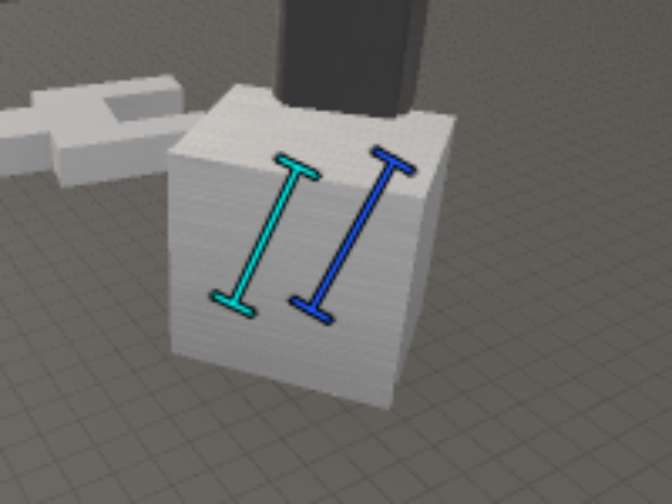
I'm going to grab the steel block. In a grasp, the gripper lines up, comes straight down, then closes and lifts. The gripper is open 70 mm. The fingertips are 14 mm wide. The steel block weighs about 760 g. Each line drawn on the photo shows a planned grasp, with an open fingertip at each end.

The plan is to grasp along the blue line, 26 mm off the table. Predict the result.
It's held firmly, and lifts cleanly.
